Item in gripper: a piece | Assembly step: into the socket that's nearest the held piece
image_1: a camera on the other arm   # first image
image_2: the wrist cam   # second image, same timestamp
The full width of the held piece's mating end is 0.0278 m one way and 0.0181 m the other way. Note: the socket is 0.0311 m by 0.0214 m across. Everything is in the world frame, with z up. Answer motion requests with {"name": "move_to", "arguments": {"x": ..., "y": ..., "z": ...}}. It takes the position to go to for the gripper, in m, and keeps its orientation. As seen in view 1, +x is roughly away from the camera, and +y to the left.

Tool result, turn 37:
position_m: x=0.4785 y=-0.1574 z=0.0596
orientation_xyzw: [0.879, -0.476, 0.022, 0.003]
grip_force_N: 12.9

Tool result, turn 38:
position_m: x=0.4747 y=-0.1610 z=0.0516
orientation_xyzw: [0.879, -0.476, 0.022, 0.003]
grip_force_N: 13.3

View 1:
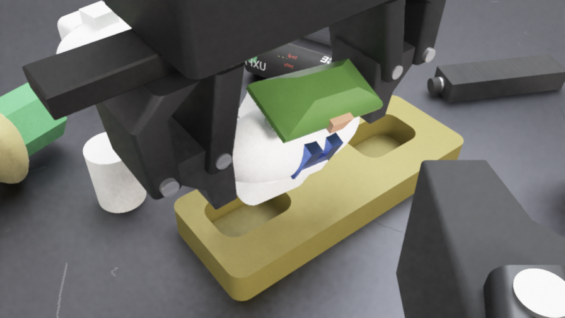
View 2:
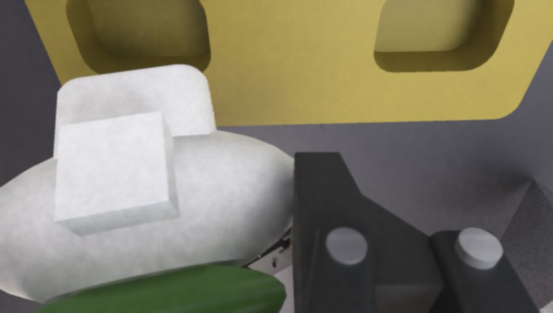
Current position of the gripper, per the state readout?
x=0.4747 y=-0.1610 z=0.0516
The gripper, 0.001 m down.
{"name": "move_to", "arguments": {"x": 0.4747, "y": -0.1610, "z": 0.0506}}
